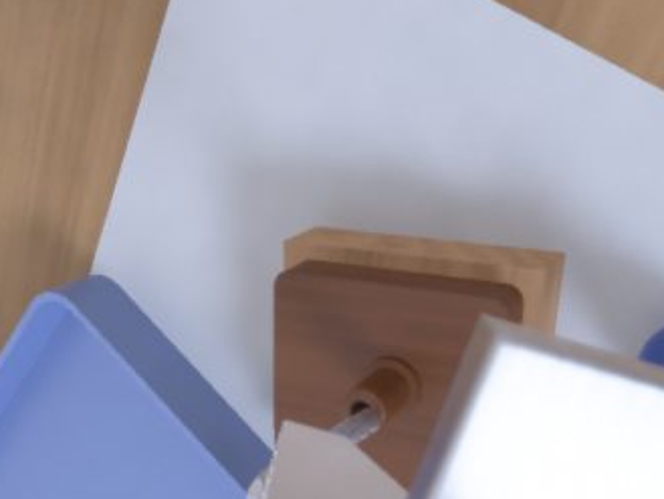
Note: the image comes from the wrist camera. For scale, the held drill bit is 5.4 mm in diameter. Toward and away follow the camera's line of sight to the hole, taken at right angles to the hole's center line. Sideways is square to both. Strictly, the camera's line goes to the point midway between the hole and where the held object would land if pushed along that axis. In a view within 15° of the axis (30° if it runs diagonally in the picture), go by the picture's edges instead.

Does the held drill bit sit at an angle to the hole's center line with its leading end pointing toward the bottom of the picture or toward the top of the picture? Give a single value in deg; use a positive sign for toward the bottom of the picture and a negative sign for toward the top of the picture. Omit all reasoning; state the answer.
4
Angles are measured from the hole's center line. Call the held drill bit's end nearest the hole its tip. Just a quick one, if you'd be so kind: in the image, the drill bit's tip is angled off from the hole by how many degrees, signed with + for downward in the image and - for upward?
+4°
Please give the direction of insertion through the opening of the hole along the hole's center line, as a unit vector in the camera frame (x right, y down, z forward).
[0.50, -0.40, 0.77]
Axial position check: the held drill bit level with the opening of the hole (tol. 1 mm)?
Yes
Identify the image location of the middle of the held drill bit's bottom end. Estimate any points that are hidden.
[370, 419]
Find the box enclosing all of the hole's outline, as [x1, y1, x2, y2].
[349, 400, 373, 424]
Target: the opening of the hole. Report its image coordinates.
[361, 412]
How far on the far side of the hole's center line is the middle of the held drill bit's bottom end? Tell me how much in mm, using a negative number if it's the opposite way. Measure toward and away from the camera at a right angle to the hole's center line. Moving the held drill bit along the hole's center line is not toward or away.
-1
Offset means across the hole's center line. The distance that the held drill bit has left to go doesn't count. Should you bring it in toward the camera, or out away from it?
Out away from it
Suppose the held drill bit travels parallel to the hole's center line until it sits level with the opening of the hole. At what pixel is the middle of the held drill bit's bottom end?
[371, 418]
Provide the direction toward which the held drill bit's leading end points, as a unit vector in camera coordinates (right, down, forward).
[0.45, -0.26, 0.86]
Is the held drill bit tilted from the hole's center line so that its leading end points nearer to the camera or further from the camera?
Further
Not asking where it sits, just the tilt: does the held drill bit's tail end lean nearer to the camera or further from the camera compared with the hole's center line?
Nearer
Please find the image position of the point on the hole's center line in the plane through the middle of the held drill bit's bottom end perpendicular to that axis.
[360, 413]
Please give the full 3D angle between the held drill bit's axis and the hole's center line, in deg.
10
